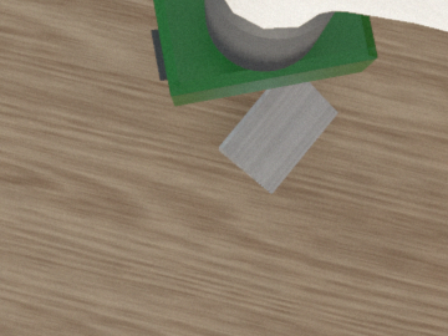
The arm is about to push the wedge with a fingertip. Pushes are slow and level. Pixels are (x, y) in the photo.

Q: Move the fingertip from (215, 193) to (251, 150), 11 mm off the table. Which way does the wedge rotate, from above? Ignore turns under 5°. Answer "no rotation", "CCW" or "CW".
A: no rotation
